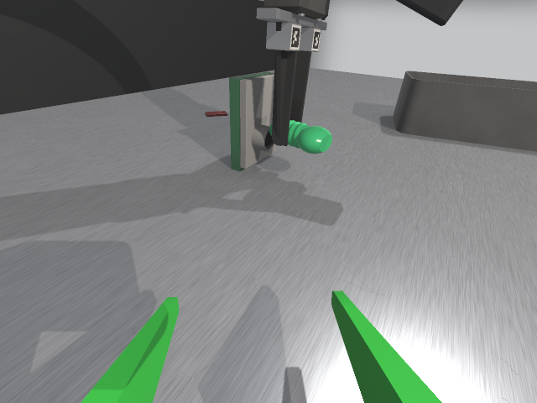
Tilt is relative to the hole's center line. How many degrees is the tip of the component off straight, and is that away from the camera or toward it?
7°, away from the camera

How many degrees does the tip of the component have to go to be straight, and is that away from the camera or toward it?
7°, toward the camera

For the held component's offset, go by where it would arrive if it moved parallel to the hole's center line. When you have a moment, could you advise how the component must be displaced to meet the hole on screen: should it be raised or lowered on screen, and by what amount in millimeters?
Lowered, 11 mm

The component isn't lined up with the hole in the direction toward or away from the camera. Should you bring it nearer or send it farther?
Farther

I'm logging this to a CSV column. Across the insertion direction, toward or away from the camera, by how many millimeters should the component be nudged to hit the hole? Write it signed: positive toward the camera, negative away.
-3

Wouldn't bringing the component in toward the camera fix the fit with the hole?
No

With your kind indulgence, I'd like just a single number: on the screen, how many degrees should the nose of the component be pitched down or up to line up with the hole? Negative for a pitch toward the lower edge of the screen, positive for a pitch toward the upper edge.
-3°
